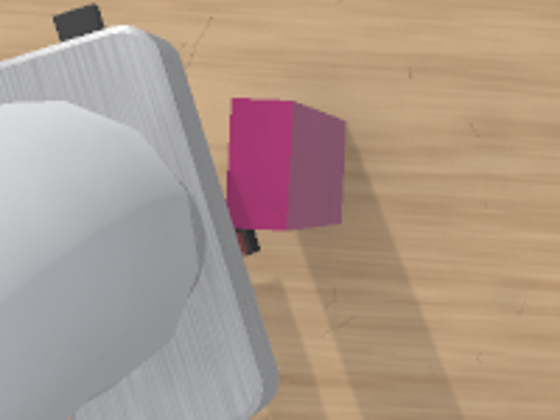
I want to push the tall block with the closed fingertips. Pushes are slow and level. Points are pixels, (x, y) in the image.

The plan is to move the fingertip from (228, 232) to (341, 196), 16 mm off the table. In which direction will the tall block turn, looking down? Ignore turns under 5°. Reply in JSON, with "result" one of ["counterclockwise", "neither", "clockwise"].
{"result": "counterclockwise"}

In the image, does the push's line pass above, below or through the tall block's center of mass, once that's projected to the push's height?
Below it

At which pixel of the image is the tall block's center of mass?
(292, 168)

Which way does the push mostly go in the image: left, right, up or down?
right
